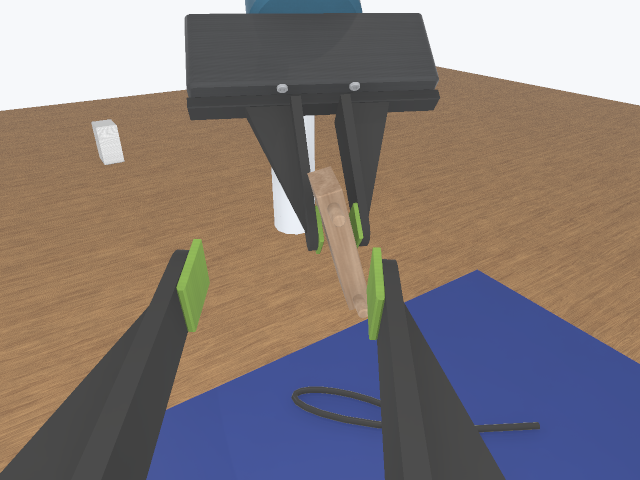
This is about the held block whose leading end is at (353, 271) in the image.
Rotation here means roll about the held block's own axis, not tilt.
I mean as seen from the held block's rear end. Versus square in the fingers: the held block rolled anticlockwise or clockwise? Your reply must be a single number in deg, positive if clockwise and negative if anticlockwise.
15
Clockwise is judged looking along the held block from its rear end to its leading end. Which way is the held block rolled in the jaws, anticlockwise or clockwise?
Clockwise
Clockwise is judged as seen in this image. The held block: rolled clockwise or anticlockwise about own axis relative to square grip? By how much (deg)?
Anticlockwise, 15 degrees
